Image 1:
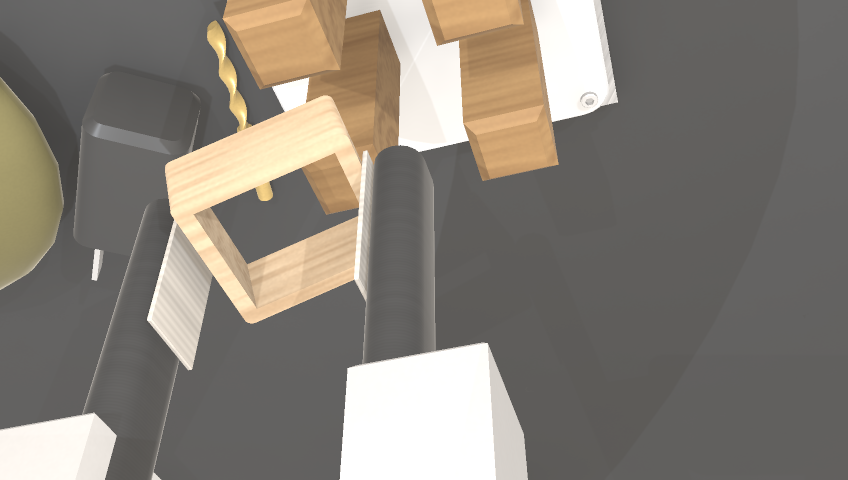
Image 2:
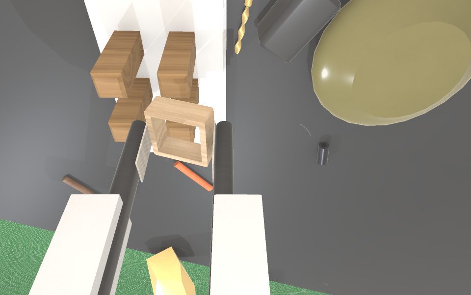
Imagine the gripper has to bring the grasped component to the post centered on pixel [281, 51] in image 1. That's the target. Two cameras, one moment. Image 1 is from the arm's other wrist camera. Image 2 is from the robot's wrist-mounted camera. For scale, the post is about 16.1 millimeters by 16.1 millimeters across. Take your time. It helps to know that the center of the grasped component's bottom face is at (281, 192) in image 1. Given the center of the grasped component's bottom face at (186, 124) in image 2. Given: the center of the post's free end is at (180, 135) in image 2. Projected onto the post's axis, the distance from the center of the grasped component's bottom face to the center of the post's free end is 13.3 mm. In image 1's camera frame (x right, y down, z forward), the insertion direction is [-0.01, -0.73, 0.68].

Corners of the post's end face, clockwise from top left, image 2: (169, 127), (188, 128), (190, 142), (171, 142)
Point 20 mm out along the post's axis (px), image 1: (269, 122)
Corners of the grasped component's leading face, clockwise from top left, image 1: (161, 164), (329, 91), (386, 216), (239, 280)
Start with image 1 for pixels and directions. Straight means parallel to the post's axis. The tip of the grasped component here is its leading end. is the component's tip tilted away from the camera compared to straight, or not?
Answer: yes
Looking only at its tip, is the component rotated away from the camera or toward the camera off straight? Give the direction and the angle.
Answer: Away from the camera, 9.3°
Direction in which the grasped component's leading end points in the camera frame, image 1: [-0.29, -0.63, 0.72]
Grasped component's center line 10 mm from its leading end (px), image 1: (291, 225)
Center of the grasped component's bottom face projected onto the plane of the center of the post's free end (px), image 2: (189, 108)
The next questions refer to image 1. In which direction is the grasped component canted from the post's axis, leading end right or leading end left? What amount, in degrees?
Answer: 14.5 degrees left
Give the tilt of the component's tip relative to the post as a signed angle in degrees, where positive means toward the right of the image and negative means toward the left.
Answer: -14.5°
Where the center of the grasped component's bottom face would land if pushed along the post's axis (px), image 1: (288, 145)
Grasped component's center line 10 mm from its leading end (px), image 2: (179, 136)
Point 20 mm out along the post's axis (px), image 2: (176, 159)
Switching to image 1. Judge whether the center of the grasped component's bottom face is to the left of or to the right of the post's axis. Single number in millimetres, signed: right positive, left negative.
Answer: 4
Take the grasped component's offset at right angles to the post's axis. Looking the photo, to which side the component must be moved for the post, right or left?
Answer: Left
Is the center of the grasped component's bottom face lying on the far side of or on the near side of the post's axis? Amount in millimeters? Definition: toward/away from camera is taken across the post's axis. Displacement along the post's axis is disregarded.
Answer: 22 mm to the far side
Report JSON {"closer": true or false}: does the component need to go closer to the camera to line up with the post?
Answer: {"closer": true}
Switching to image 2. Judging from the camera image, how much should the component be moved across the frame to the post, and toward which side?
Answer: 3 mm toward the left
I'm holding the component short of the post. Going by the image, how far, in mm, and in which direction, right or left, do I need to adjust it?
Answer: 3 mm, left
